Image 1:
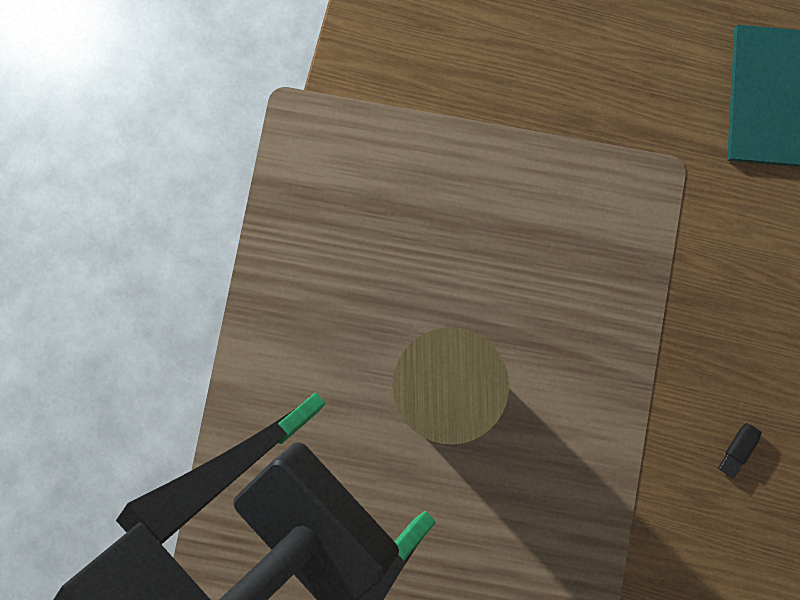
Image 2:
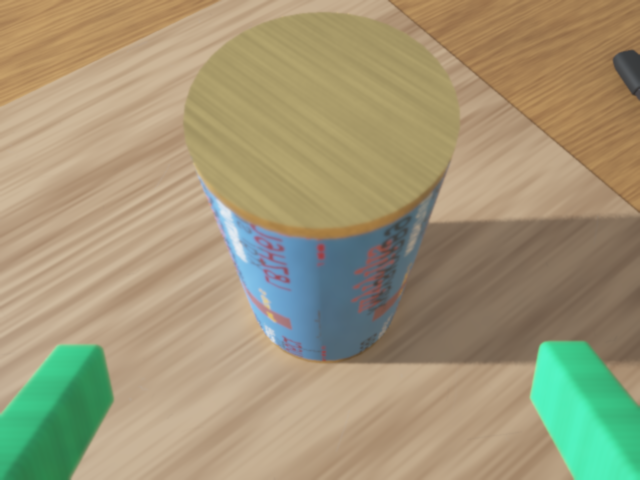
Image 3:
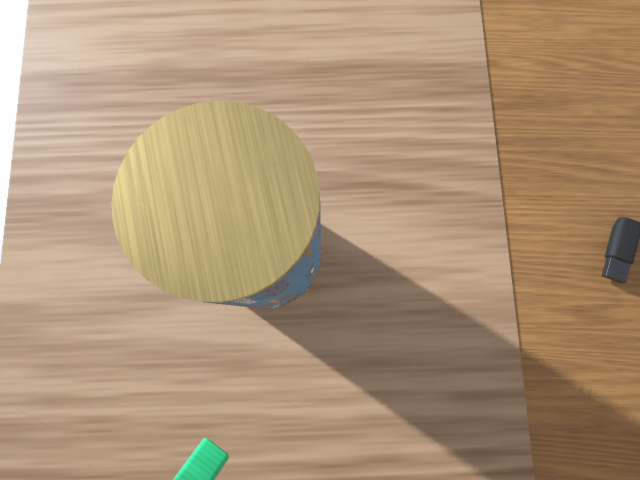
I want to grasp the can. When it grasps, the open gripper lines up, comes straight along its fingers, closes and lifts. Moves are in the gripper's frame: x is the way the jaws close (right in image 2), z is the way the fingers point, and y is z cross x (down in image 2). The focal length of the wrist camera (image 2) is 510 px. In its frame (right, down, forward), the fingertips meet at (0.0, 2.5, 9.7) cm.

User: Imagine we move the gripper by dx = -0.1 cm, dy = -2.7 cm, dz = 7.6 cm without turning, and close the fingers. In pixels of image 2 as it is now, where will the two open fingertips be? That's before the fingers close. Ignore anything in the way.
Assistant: (186, 146) and (450, 143)

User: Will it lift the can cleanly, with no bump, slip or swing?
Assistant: Yes.

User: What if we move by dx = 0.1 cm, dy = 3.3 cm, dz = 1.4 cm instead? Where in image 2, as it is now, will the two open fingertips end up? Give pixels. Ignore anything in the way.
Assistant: (160, 447) and (495, 446)

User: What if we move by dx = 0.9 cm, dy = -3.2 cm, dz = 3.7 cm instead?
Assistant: (186, 162) and (533, 158)

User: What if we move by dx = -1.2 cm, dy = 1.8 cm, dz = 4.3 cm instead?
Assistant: (136, 328) and (423, 326)

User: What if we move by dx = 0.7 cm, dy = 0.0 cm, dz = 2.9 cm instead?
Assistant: (182, 297) and (516, 295)
